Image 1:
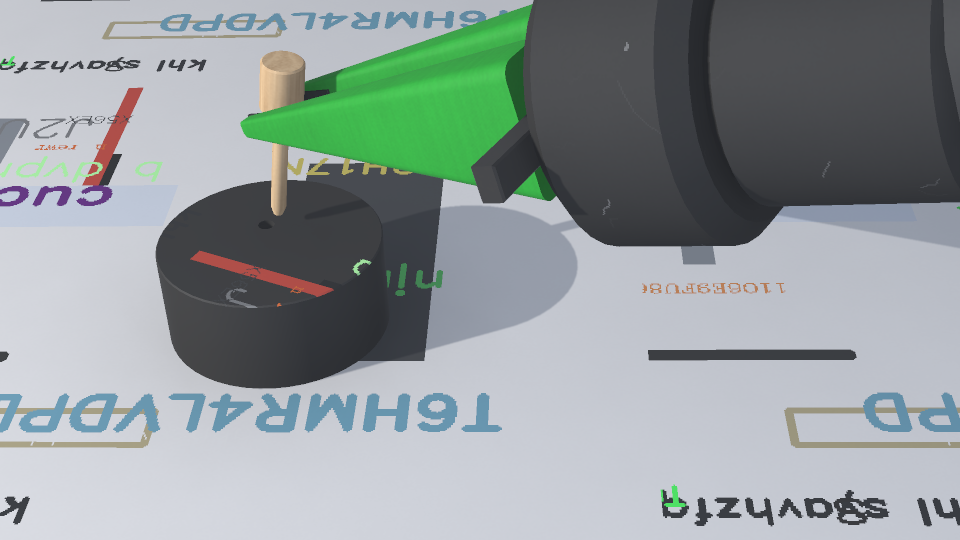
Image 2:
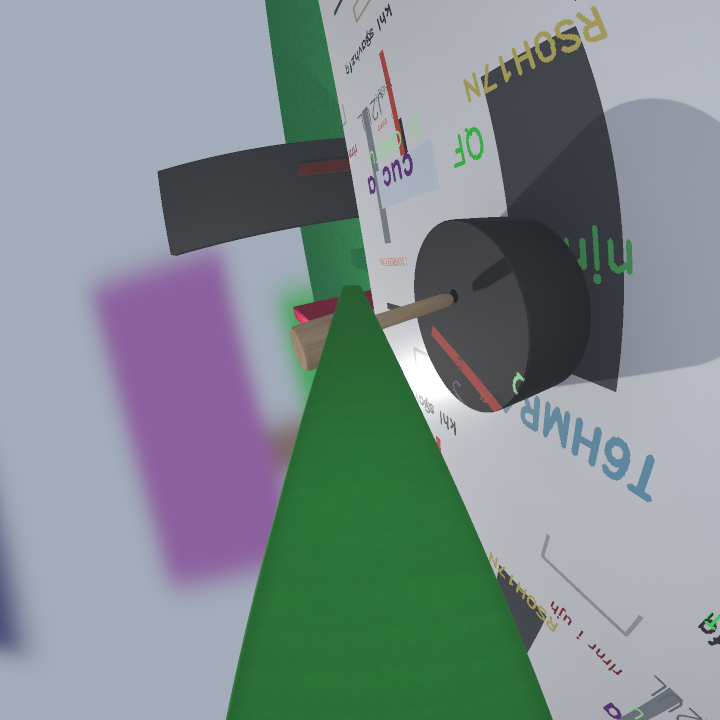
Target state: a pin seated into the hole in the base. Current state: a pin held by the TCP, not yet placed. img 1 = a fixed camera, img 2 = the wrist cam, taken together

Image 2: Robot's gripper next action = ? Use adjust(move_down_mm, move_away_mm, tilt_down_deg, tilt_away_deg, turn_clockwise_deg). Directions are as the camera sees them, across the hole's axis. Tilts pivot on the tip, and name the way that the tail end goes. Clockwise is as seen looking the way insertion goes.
adjust(-0.6, 3.7, -4, 7, 0)
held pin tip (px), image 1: (278,212)
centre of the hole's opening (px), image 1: (266,224)
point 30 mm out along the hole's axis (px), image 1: (253,130)
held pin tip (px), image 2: (450,298)
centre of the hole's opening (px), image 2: (454,296)
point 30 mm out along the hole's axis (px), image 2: (365,315)
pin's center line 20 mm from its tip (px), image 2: (395,316)
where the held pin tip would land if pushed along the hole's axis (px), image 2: (460,296)
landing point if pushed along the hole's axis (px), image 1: (279,224)
